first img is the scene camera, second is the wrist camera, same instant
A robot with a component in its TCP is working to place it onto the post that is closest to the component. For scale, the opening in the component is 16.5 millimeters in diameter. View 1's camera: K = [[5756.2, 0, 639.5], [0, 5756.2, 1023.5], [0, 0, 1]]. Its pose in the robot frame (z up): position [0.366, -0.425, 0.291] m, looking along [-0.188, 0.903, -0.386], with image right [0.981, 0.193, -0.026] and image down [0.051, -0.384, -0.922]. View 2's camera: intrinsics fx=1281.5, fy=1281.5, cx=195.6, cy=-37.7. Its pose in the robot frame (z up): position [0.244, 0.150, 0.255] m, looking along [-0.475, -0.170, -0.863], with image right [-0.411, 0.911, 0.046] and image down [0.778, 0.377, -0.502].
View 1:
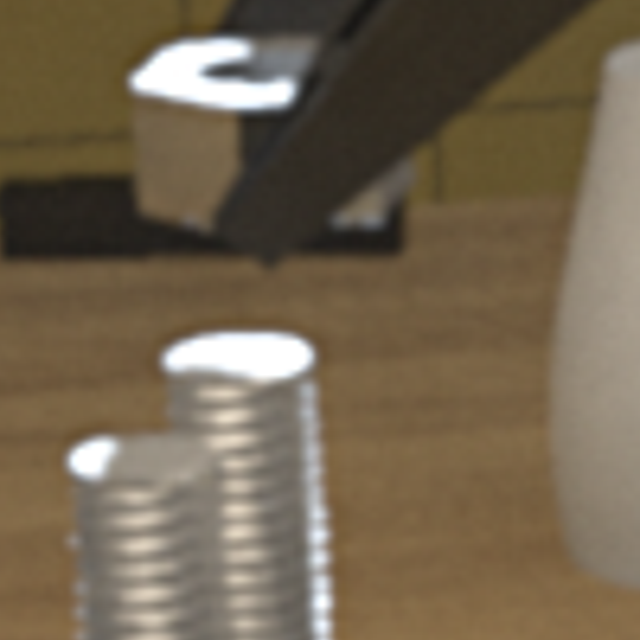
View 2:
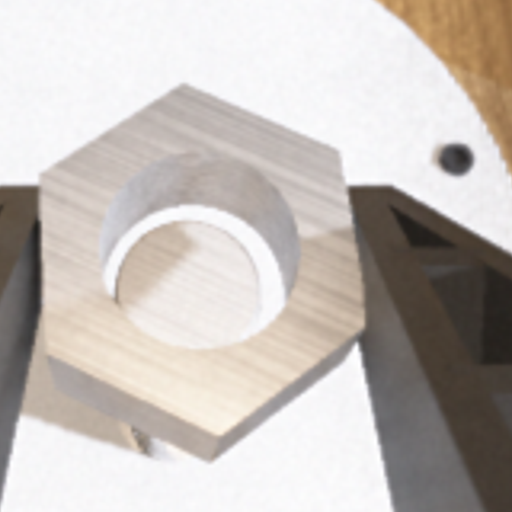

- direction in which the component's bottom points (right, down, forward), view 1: [0.03, 0.92, 0.39]
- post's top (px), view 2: [188, 289]
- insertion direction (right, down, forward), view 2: [-0.05, 0.50, 0.86]
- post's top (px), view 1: [238, 357]
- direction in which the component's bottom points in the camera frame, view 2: [-0.05, 0.50, 0.86]
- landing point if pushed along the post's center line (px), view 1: [286, 354]

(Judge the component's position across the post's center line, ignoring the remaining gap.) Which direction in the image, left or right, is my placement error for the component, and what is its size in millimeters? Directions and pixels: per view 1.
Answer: Right, 5.1 mm

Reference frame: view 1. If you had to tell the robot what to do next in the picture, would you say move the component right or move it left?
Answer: I'd say move it left.
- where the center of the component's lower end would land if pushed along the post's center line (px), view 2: [185, 338]
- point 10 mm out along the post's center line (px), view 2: [192, 260]
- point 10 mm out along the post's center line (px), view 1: [233, 265]
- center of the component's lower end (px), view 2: [192, 293]
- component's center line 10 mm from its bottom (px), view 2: [198, 259]
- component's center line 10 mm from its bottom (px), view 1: [273, 103]
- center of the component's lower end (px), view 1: [278, 198]
